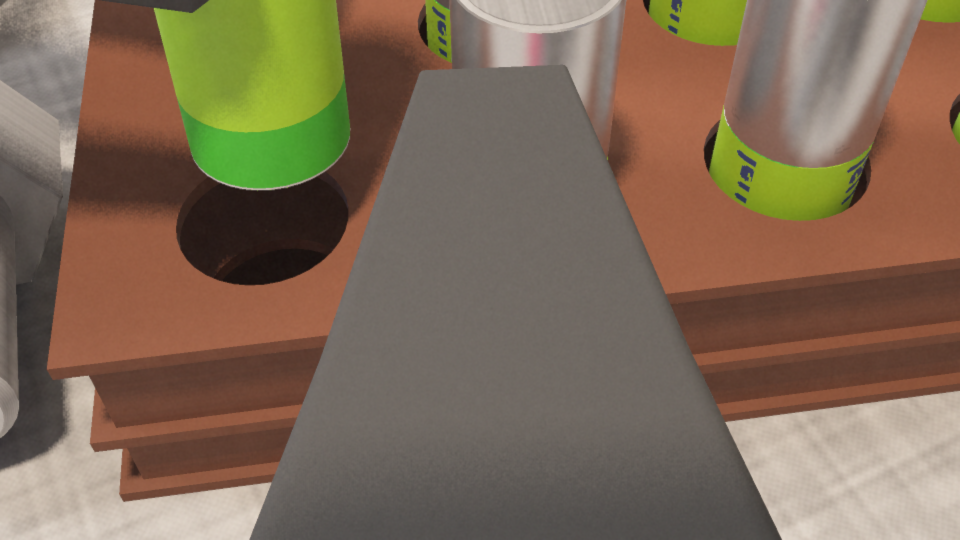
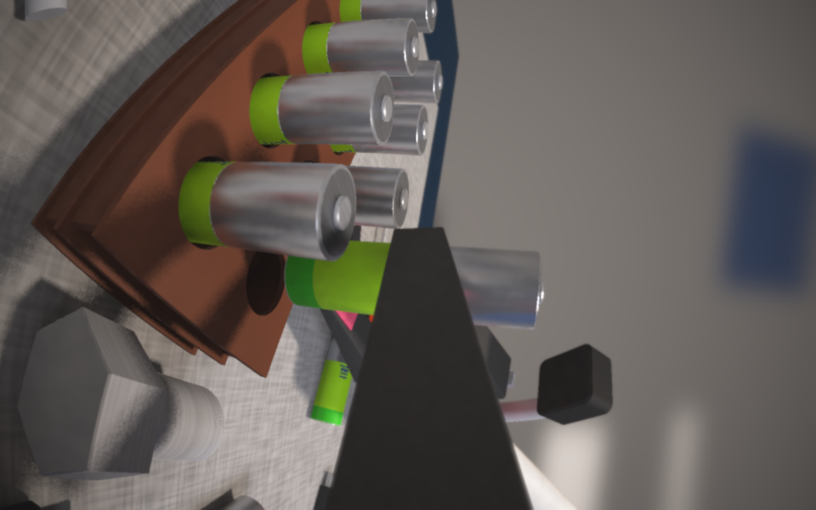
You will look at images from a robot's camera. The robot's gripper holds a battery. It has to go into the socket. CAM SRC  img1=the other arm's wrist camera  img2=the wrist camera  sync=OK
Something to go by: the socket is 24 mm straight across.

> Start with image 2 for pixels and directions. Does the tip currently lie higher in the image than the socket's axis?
yes

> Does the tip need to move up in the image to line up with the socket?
no

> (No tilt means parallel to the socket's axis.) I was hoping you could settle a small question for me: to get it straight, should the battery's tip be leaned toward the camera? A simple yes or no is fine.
Yes

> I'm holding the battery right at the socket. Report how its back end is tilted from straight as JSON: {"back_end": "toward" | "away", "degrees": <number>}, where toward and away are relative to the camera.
{"back_end": "toward", "degrees": 3}

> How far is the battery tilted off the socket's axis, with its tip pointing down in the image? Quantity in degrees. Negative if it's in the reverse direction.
3

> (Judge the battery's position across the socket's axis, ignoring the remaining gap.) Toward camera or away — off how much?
1 mm toward the camera.

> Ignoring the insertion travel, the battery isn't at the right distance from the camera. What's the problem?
It's too close to the camera.
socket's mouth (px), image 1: (262, 218)
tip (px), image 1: (271, 138)
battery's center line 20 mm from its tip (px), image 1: (247, 9)
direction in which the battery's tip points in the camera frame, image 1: [0.00, 0.68, 0.73]
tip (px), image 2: (301, 271)
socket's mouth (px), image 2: (267, 279)
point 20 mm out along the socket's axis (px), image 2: (322, 288)
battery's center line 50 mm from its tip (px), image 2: (463, 285)
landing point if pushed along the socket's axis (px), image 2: (268, 266)
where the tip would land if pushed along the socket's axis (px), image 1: (285, 201)

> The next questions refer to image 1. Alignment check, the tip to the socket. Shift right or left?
left

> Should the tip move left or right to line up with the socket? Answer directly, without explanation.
left
